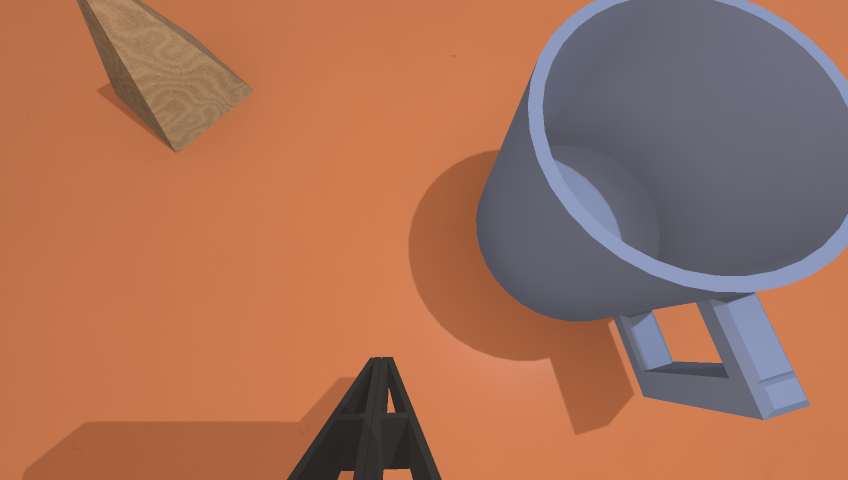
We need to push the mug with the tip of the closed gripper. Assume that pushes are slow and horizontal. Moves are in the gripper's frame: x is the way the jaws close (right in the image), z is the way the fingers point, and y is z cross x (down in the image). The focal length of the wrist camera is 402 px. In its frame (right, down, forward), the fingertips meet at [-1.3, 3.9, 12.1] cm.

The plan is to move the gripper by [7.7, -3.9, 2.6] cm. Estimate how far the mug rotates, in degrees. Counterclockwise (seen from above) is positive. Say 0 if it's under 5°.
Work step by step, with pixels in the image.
The push goes from [382, 370] to [609, 218].
In the image, it goes mostly right.
The center of mass is at [612, 212]. Projected to the push's height, it's at [617, 208].
The push's line passes through the center of mass.
Pushing right, through the center of mass, slides it with almost no turn.
Answer: 0
